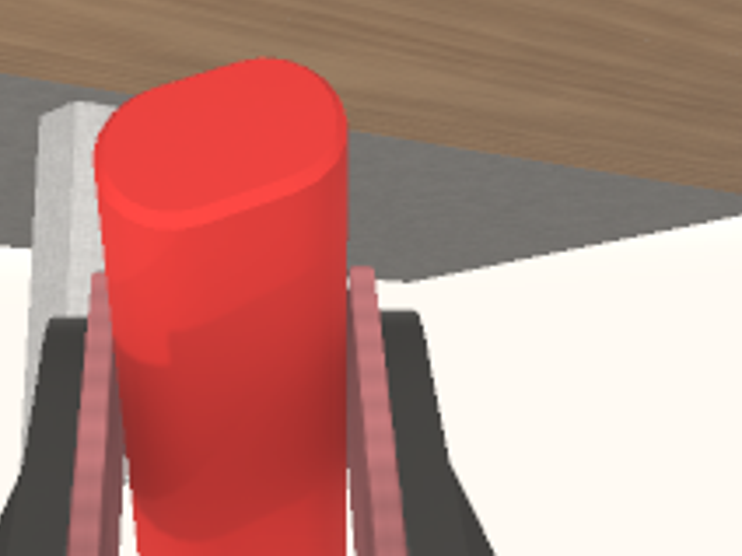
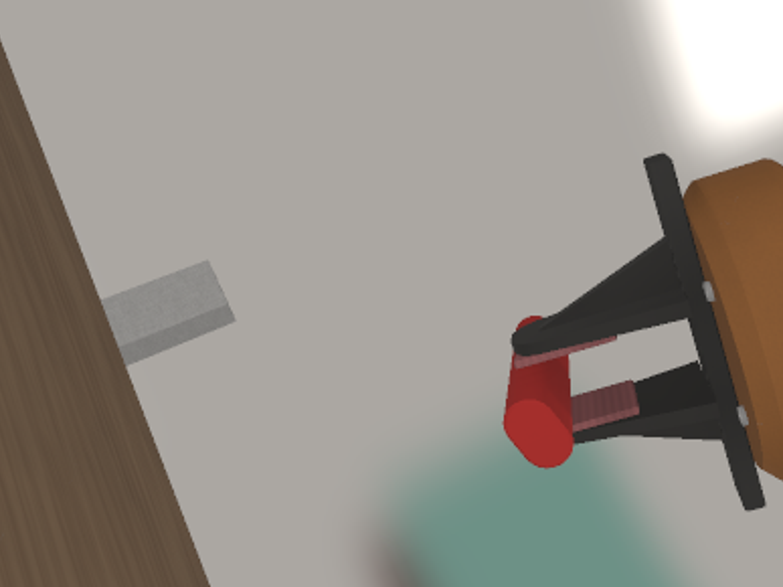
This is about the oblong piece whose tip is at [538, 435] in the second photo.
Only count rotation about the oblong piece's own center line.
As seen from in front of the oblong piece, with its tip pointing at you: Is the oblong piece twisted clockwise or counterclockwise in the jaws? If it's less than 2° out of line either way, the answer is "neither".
counterclockwise

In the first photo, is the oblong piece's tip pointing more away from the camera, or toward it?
toward
